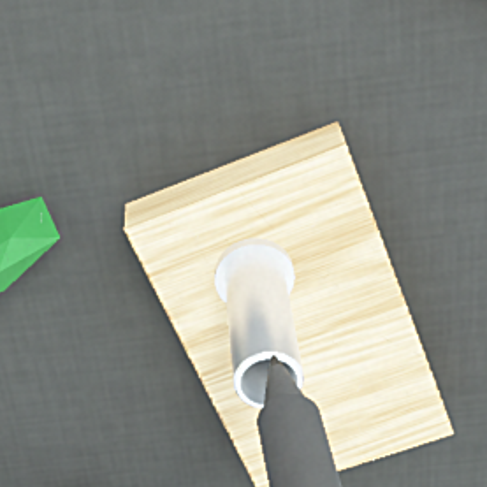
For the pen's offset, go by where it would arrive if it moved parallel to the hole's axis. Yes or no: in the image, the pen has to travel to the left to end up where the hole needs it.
Yes
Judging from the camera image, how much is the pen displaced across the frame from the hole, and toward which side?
1.6 mm toward the right
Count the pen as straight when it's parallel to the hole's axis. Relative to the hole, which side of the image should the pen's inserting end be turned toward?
Right
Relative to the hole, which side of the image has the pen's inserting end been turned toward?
Left
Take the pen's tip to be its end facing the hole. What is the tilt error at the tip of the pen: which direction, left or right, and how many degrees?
Left, 3°
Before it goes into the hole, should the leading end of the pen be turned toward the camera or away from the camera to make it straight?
toward
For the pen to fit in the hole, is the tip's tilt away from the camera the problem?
Yes
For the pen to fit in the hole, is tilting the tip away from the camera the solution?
No
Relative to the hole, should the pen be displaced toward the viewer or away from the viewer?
Away from the viewer
